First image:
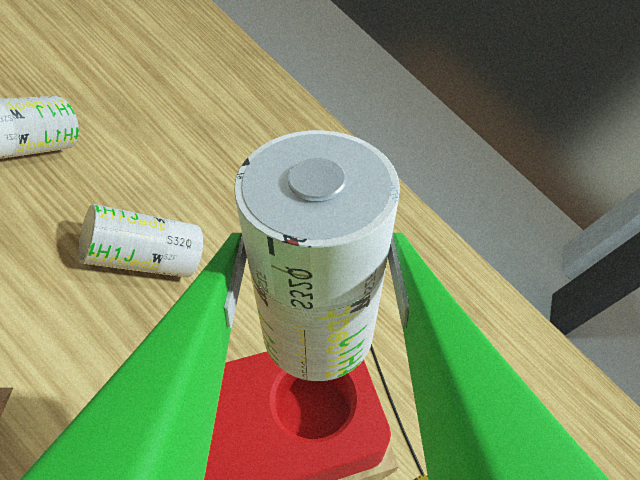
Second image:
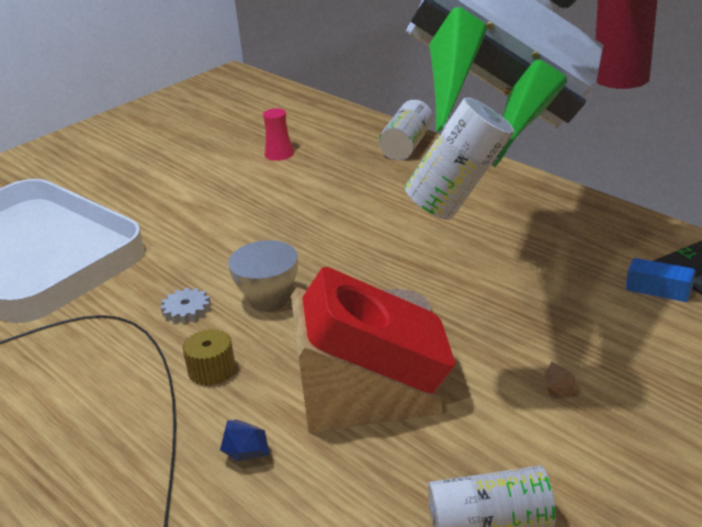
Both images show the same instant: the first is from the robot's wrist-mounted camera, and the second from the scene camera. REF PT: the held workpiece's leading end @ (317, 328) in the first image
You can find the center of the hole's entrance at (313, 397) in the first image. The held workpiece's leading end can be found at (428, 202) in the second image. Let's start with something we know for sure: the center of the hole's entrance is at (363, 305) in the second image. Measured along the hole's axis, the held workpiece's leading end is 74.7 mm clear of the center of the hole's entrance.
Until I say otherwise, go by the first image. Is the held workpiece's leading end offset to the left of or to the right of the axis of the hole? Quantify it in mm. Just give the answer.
2.0 mm right
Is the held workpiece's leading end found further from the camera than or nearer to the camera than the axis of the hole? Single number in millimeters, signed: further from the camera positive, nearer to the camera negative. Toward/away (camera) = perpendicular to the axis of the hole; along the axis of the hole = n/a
-7.2
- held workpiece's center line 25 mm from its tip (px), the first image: (317, 282)
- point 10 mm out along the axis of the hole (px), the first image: (313, 388)
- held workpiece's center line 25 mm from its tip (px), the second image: (452, 167)
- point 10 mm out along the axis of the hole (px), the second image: (372, 293)
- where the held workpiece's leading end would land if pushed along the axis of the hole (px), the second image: (361, 298)
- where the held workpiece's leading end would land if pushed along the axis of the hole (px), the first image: (318, 413)
